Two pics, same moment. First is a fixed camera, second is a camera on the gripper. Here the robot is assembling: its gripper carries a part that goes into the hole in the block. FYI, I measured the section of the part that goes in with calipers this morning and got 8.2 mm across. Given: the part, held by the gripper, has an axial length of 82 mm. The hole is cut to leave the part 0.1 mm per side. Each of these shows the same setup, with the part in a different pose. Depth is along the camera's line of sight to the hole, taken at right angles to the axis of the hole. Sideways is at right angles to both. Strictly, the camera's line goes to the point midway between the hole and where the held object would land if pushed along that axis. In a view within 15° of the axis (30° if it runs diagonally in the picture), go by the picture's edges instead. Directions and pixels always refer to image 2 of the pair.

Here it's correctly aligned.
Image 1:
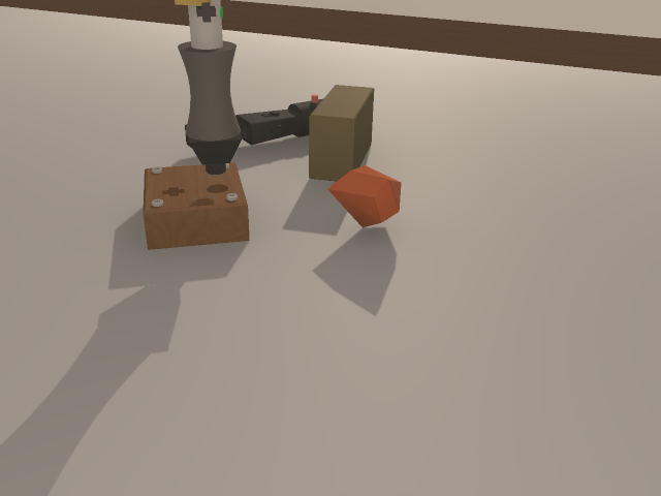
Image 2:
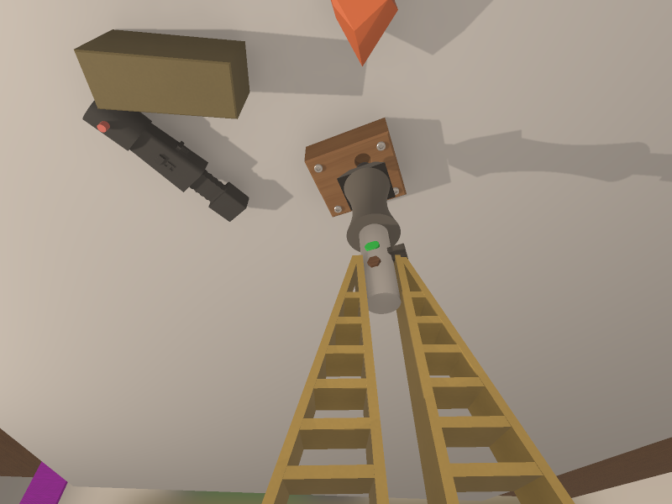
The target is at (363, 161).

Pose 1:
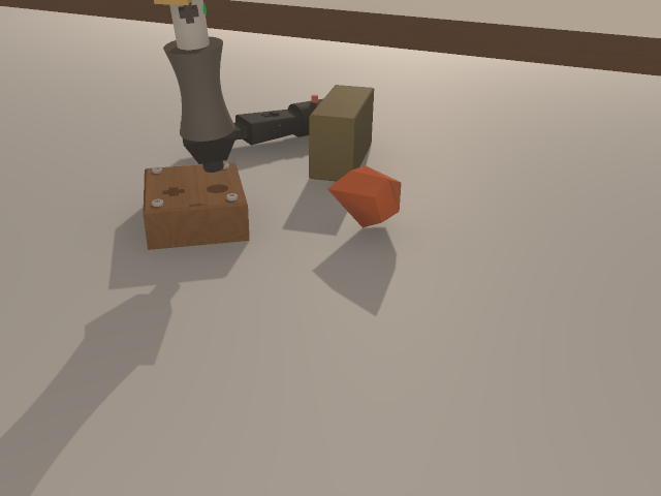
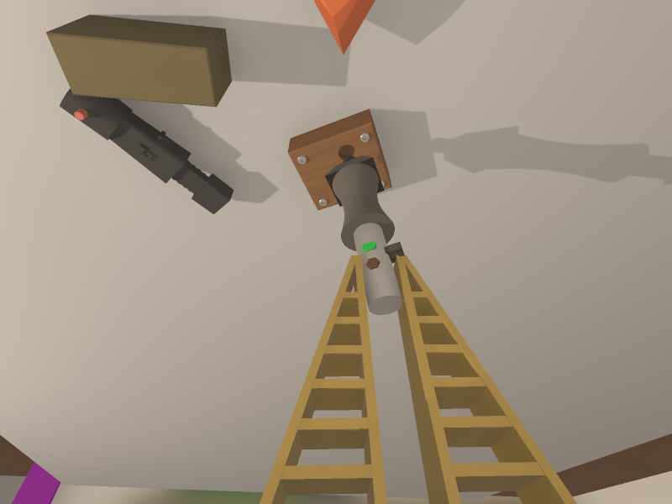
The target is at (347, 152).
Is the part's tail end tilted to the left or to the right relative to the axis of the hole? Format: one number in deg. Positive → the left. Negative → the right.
-5

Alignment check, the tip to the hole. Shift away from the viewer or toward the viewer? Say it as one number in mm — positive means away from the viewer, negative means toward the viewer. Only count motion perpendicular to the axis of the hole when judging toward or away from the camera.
-0.5
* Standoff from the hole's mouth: 9.3 mm

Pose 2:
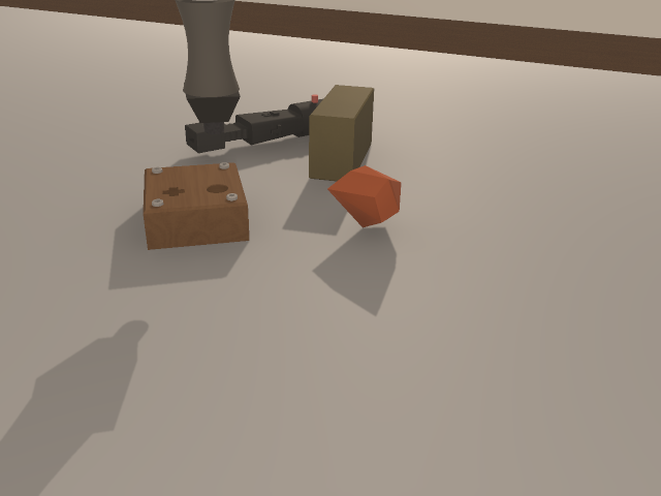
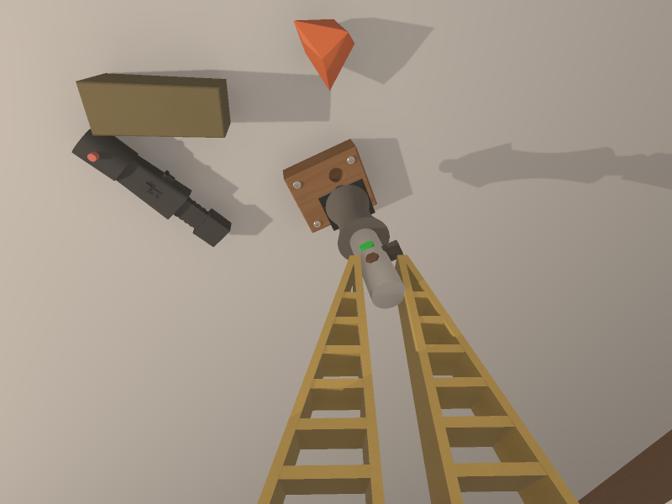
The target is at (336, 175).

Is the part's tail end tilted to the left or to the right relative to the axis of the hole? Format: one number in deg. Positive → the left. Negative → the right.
0
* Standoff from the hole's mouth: 23.6 mm

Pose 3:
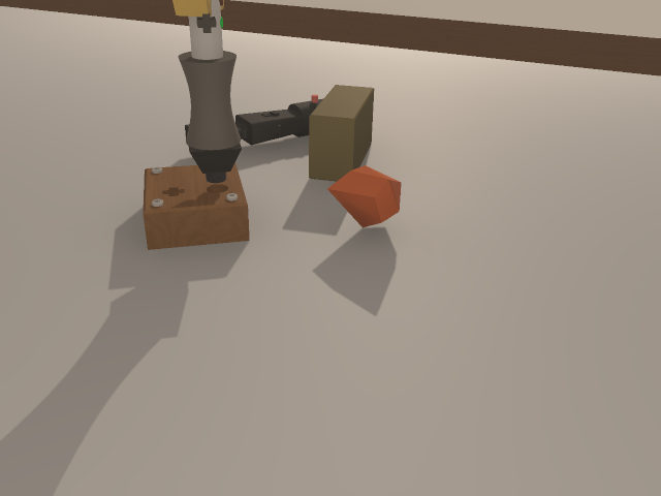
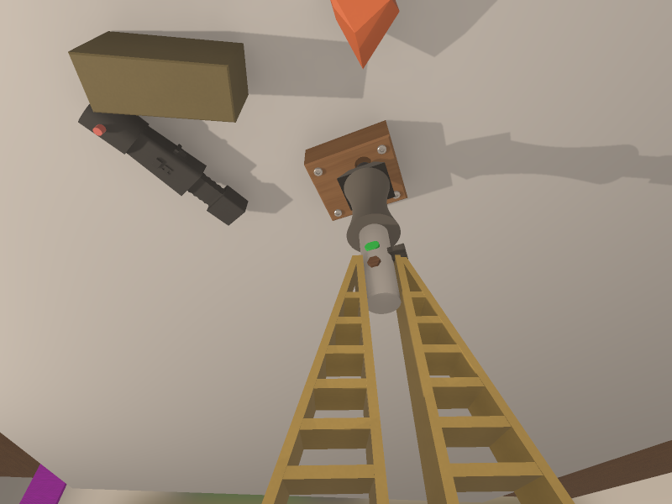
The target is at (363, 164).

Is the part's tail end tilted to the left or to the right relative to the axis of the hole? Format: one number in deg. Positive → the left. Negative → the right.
0

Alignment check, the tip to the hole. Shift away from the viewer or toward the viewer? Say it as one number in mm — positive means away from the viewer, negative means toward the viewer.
-0.1
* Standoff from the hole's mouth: 4.0 mm

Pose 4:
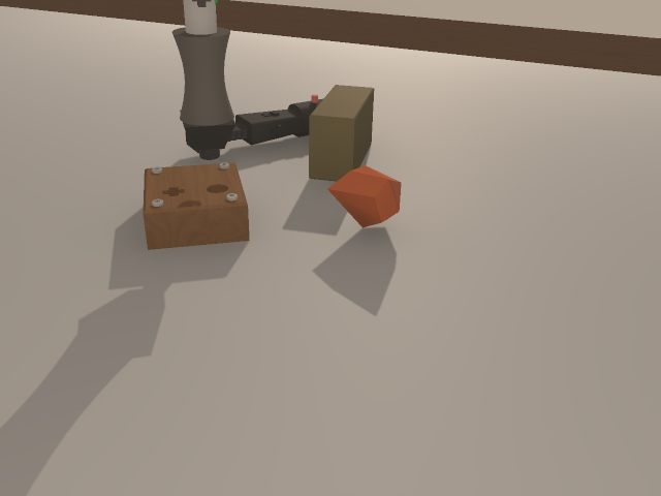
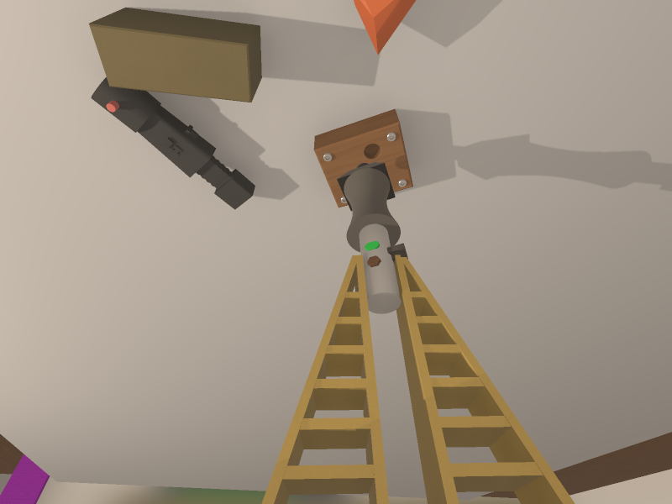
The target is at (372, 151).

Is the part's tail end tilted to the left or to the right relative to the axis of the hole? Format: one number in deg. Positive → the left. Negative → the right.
0

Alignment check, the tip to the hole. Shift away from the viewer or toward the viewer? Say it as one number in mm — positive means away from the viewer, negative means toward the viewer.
-2.4
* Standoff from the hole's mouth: 11.6 mm
